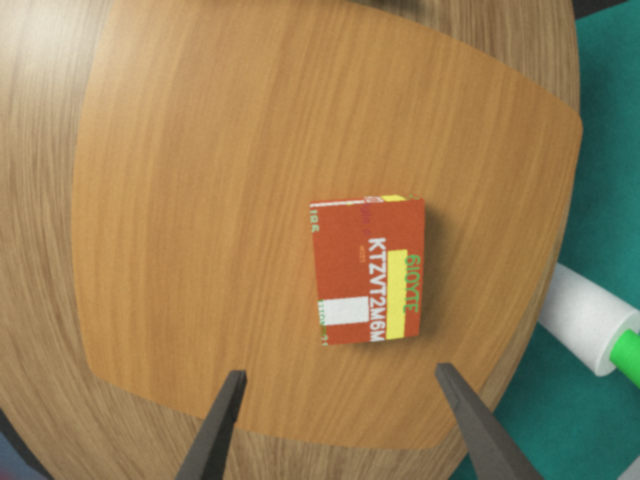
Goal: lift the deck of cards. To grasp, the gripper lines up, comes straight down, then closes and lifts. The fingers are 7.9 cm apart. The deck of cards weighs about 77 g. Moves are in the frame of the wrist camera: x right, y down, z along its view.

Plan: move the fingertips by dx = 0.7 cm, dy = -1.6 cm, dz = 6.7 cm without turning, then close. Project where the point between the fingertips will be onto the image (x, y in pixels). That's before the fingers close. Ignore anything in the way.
[347, 303]

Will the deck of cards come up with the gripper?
No.

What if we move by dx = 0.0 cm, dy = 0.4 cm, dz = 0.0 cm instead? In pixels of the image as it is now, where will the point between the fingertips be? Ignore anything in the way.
[343, 385]

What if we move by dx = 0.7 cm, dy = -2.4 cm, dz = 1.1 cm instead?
[359, 313]

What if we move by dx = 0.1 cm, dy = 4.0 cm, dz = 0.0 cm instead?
[342, 449]

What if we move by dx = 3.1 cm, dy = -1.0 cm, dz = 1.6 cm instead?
[408, 336]
